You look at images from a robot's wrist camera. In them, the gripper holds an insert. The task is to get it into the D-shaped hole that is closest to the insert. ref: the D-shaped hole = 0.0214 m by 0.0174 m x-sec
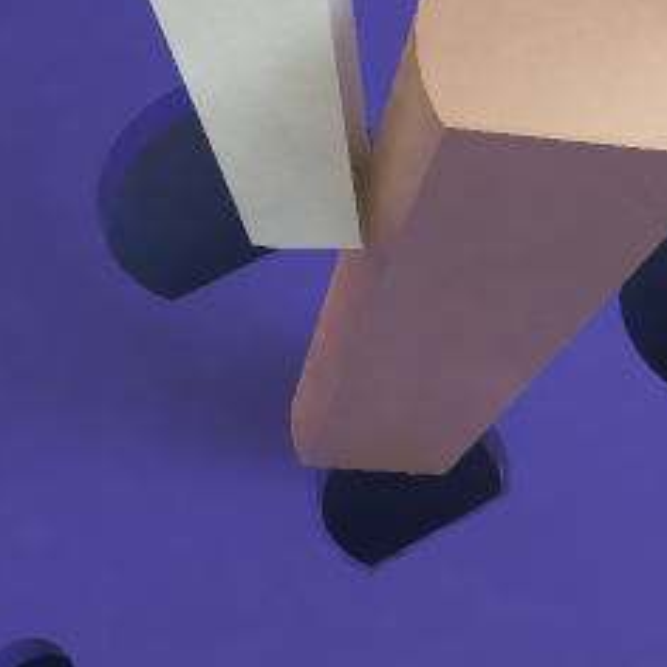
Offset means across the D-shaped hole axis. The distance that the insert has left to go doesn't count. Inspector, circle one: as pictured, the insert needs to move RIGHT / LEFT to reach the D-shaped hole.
Right

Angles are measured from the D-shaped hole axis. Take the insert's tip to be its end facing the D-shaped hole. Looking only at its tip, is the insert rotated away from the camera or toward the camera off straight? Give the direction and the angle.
Away from the camera, 13.2°

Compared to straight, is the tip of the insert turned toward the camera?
No

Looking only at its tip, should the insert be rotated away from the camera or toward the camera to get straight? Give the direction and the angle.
Toward the camera, 13.2°

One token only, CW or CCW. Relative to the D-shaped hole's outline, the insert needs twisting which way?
CCW

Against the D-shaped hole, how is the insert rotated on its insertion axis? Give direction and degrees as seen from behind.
Clockwise 30.5°

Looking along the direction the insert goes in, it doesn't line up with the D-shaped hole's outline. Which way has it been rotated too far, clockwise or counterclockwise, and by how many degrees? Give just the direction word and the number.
clockwise 30.5

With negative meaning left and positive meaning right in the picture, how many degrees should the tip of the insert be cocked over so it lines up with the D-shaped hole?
9.6°

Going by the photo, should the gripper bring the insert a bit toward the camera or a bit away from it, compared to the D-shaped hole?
A bit toward the camera, 3 mm.
